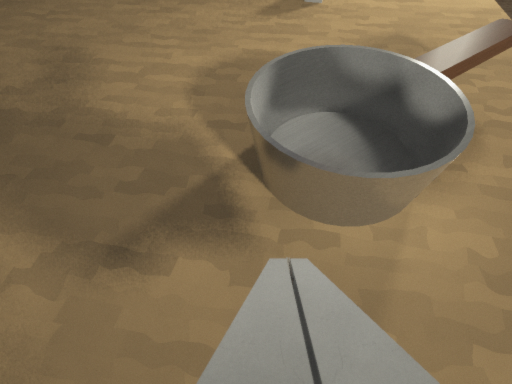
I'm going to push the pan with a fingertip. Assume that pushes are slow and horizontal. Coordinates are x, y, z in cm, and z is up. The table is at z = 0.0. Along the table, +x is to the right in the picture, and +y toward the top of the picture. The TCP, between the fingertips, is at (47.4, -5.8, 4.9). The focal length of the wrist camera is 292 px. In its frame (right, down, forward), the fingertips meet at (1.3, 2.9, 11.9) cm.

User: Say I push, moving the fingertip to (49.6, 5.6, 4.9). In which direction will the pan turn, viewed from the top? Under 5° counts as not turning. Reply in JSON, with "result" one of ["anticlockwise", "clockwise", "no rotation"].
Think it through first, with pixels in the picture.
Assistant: The push goes from (287, 262) to (310, 97).
In the picture, it goes mostly up.
The center of mass is at (351, 134). Projected to the push's height, it's at (361, 100).
The push's line passes left of the center of mass.
Pushing up, left of the center of mass, turns it clockwise.
Answer: {"result": "clockwise"}

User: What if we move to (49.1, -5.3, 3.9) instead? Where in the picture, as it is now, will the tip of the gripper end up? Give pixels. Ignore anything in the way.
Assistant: (326, 261)
